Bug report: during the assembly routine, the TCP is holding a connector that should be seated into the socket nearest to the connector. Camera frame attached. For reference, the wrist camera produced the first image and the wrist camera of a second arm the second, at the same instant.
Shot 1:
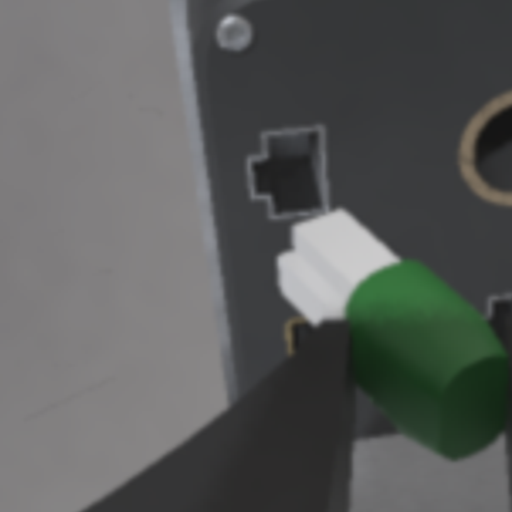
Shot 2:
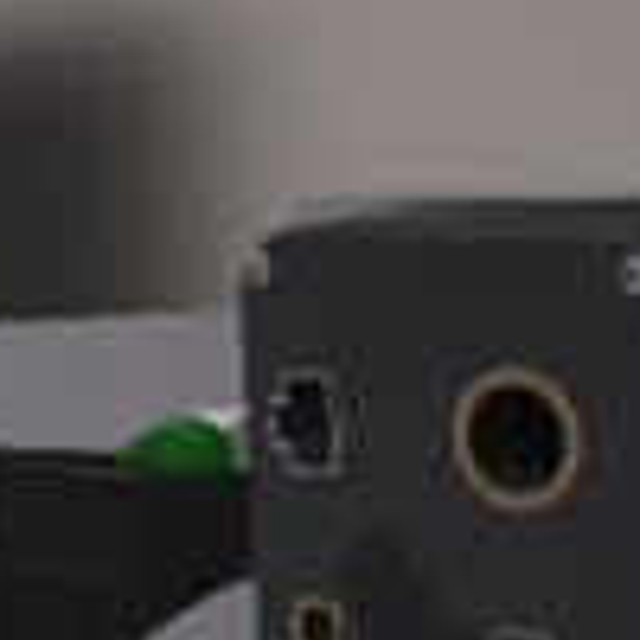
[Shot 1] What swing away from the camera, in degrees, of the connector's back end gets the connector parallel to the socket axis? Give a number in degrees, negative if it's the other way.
-4

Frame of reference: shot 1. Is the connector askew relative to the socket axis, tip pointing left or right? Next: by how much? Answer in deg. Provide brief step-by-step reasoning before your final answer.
Tip at (319, 257)
30 mm back along its center line: (463, 397)
If it were straight, that would be at (359, 423)
The difference has a component of 108.6 px right
At about 9.83 px/mm, that's 108.6 / 9.83 = 11.0 mm
Its back end leans asin(11.0 / 30) = 22° that way, so its tip points left
Final answer: left, 22°

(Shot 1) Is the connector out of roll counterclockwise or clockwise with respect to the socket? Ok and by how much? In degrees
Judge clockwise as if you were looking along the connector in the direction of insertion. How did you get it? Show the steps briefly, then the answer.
Across its tip, its midline runs from (286, 269) to (351, 246)
Matched to the socket, that would run from (286, 269) to (351, 246)
So it's rolled about 0°
Final answer: 0°

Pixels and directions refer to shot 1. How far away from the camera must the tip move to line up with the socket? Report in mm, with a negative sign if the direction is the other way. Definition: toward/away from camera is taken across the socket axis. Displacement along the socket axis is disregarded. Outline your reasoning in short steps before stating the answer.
Shot 1: tip at (319, 257), socket at (295, 173)
Shot 2: tip at (225, 456), socket at (309, 424)
Let g be the gap along the axis, d the offset away from shot 1's camera, and s the offset to the right in shot 1
s ≈ 0.3 mm
In shot 1 it looks 10.2 mm out along the axis: 0.51 g + 0.86 d = 10.2
In shot 2 it looks 0.7 mm across the axis (down is positive): 0.99 d + 0.17 s = 0.7
Solving: g = 18.9 mm, d = 0.7 mm
Final answer: -0.7
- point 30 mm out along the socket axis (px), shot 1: (328, 307)
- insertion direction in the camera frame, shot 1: [-0.18, -0.65, 0.74]
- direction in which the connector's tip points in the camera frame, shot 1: [-0.53, -0.56, 0.64]
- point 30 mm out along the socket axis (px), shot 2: (167, 468)
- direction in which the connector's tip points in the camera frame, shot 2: [0.44, -0.20, 0.88]
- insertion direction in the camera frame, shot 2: [0.74, -0.18, 0.65]
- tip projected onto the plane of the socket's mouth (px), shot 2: (312, 428)
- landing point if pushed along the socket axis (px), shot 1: (299, 177)
